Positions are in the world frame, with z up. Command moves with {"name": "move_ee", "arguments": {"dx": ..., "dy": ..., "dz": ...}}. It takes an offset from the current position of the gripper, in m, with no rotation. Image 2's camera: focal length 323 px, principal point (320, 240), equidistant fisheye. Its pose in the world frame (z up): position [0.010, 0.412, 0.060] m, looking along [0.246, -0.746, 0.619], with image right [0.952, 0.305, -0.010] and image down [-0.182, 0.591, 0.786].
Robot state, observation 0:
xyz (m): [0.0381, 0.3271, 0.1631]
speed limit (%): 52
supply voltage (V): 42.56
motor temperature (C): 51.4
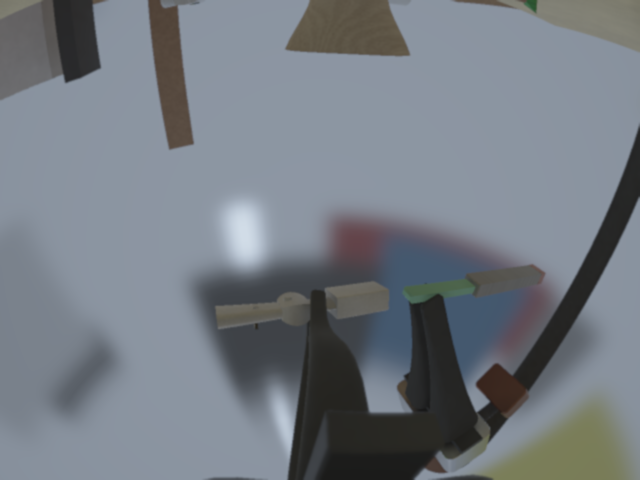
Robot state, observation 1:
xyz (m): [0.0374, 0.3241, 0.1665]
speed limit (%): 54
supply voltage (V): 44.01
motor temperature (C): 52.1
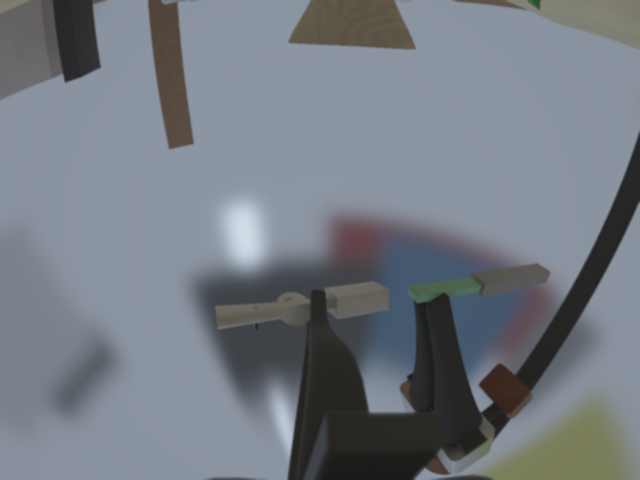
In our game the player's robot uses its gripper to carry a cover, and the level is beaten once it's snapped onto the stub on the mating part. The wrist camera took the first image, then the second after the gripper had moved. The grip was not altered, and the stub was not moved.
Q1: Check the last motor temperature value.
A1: 52.1 C
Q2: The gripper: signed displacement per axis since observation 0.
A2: [-0.0007, -0.0030, 0.0034]
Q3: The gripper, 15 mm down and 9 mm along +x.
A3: {"name": "move_ee", "arguments": {"dx": 0.0090, "dy": 0.0000, "dz": -0.0150}}
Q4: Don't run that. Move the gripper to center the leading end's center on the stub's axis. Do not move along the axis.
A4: {"name": "move_ee", "arguments": {"dx": -0.0005, "dy": -0.0001, "dz": 0.0023}}
